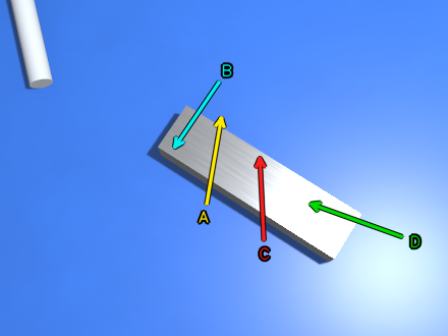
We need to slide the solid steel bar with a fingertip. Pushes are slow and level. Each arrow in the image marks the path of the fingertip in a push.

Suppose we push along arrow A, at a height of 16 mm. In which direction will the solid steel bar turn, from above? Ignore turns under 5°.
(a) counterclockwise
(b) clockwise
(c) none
b
